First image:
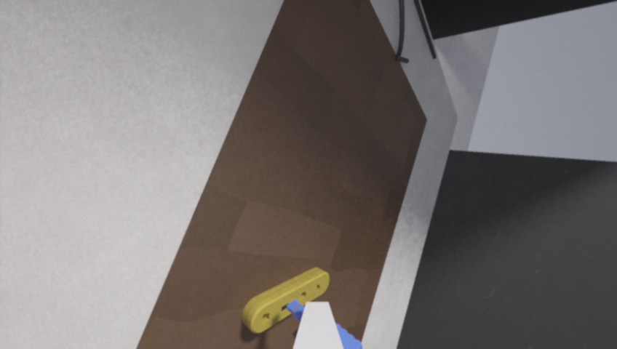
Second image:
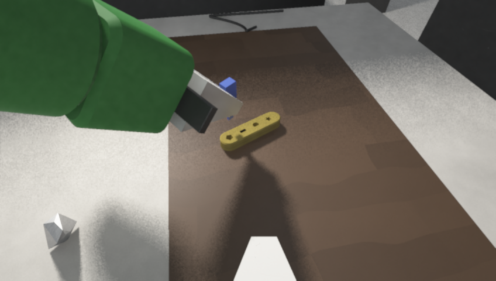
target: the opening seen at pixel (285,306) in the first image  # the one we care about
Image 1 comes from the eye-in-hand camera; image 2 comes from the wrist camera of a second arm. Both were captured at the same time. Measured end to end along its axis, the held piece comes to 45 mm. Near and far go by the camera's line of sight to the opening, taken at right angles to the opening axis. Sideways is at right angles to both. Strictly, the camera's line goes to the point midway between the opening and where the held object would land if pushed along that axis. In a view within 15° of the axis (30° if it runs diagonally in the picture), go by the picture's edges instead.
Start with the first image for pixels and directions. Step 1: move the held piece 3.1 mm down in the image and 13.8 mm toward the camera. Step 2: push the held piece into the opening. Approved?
No. That move goes the wrong way. Swing the held piece's back end 3° up in the image, pivoting on its tip. Roll it 12° clockwise, as seen from its back end. Move the held piece 3.1 mm down in the image and 13.8 mm away from the camera. Then guide it straight in.
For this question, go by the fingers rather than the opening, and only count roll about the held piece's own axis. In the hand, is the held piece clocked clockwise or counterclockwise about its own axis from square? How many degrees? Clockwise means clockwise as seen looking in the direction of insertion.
Unclear from this view: probably between 13° clockwise and 25° counterclockwise. I'd look again from closer, or from another side.
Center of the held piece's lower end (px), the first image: (290, 304)
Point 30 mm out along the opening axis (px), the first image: (320, 334)
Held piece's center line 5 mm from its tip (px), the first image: (296, 309)
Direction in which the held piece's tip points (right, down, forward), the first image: [-0.69, -0.20, 0.70]
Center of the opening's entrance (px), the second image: (242, 130)
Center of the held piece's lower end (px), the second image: (230, 118)
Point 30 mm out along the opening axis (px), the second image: (242, 108)
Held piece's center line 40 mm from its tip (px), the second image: (227, 87)
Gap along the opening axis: 11.8 mm
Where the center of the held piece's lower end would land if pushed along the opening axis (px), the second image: (230, 126)
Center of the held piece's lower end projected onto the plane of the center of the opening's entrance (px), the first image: (277, 294)
